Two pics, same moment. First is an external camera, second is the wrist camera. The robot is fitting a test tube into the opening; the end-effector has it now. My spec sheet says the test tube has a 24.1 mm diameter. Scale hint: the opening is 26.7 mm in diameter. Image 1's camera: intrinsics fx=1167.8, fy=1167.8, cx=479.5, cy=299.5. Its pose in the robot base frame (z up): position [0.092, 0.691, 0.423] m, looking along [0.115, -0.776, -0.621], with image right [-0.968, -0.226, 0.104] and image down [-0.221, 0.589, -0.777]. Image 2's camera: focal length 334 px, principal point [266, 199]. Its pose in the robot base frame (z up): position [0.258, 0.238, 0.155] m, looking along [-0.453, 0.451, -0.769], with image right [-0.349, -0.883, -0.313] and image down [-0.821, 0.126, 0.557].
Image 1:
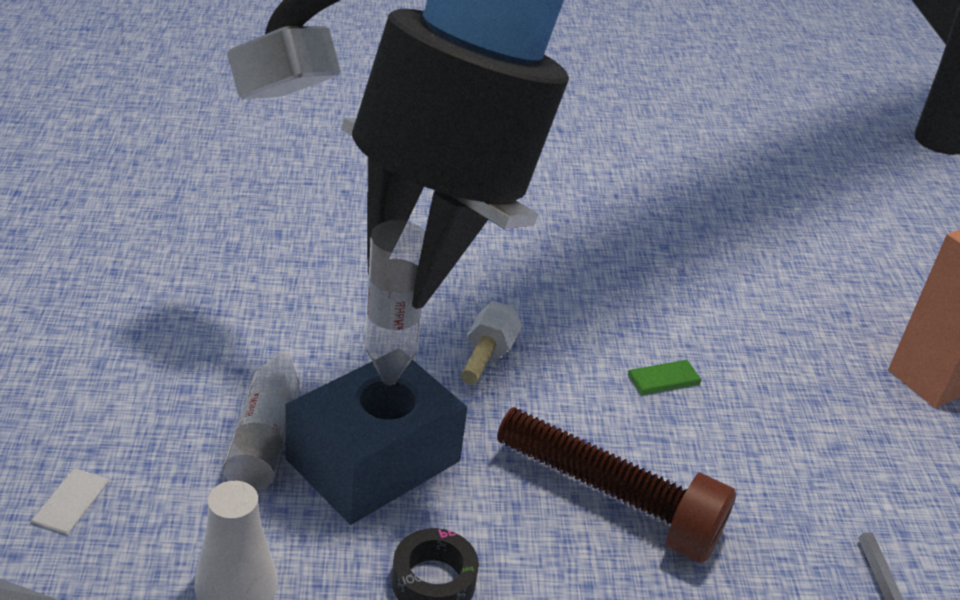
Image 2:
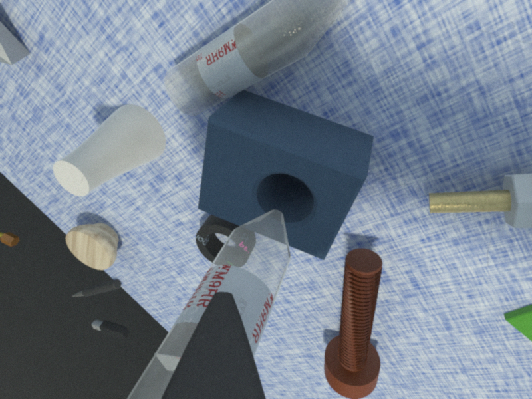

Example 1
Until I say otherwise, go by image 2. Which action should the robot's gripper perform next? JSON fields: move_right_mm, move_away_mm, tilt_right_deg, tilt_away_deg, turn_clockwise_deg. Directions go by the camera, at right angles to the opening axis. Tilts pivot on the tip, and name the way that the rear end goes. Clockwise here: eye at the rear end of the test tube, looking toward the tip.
{"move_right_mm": 0.0, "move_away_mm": 0.0, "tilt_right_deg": 0, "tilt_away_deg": 0, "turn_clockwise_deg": 0}
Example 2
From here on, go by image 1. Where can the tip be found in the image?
[389, 380]
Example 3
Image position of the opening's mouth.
[388, 397]
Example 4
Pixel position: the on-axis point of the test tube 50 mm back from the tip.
[395, 298]
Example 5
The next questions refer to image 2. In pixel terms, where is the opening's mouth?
[283, 201]
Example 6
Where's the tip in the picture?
[276, 215]
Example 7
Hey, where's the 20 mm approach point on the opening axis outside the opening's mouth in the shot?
[269, 229]
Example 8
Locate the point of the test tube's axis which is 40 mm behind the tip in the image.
[240, 287]
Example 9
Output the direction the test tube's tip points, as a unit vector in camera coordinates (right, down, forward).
[0.32, -0.56, 0.77]
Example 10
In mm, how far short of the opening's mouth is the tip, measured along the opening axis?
10.5 mm
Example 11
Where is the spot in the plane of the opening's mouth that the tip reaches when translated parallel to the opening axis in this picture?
[283, 201]
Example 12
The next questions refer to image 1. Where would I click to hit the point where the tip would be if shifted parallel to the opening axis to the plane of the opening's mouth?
[388, 397]
